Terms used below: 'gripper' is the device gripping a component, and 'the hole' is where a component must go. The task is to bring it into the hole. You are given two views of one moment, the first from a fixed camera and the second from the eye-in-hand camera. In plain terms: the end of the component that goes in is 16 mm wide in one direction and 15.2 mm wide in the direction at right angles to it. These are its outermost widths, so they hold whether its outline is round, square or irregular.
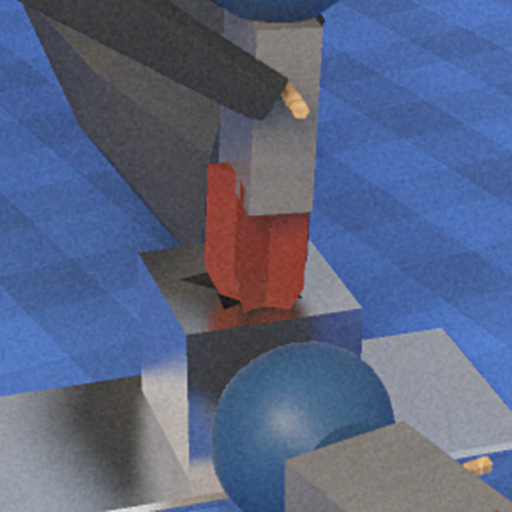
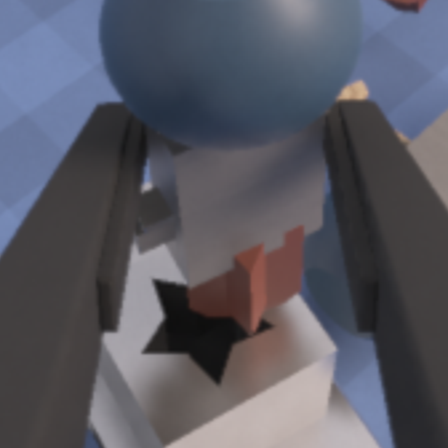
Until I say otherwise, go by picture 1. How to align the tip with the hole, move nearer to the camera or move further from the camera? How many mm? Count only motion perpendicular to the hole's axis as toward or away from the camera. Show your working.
Picture 1: tip at (259, 296), hole at (246, 279)
Picture 2: tip at (243, 298), hole at (203, 320)
Let g be the gap along the axis, d the offset away from picture 1's camera, and s the offset to the right in picture 1
s ≈ 1.8 mm
In picture 1 it looks -2.5 mm out along the axis: 0.89 g + 0.46 d = -2.5
In picture 2 it looks 6.0 mm across the axis (right is positive): -0.98 d - 0.18 s = 6.0
Solving: g = 0.5 mm, d = -6.5 mm
Answer: further, 6.5 mm
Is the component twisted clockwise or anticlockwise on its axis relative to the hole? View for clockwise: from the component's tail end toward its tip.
clockwise
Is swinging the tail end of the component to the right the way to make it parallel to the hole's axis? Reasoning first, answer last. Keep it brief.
Tip at (259, 296)
30 mm back along its center line: (267, 110)
If it were straight, that would be at (258, 112)
The difference has a component of 9.7 px to the right
At about 6.9 px/mm, that's 9.7 / 6.9 = 1.4 mm
Its tail end leans asin(1.4 / 30) = 3° that way, so its tip points to the left
Answer: no
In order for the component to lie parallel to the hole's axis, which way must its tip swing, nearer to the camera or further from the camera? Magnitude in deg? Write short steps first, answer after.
If it were straight, the component would be seen about 62° from end-on
It's seen about 64° from end-on
Its tail end leans 64 - 62 = 2° further from the camera, so its tip points nearer to the camera
Answer: further, 2°
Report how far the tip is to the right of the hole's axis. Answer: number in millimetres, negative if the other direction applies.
1.8
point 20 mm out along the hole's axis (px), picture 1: (246, 160)
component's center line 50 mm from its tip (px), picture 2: (232, 69)
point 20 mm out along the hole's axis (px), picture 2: (199, 251)
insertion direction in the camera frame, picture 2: [0.05, 0.57, 0.82]
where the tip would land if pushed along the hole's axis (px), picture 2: (243, 300)
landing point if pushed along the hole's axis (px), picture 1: (259, 299)
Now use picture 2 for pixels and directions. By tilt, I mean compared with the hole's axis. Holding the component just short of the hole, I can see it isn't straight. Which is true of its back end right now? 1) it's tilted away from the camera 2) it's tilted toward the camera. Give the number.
1
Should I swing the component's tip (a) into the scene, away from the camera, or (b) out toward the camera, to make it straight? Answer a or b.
a
